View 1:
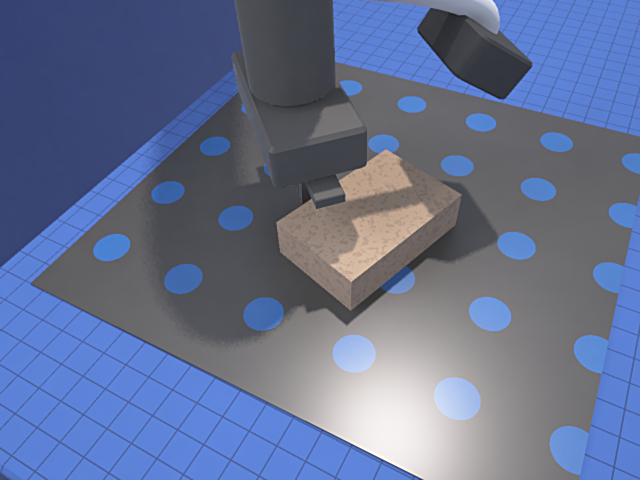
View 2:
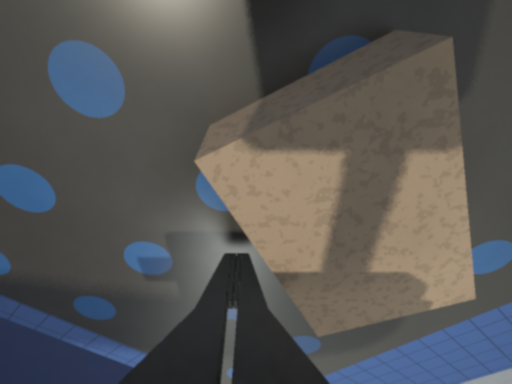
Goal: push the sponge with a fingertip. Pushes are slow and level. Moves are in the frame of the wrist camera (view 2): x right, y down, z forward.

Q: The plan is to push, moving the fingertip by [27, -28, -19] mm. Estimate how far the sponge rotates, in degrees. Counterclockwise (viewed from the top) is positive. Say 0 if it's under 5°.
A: -16
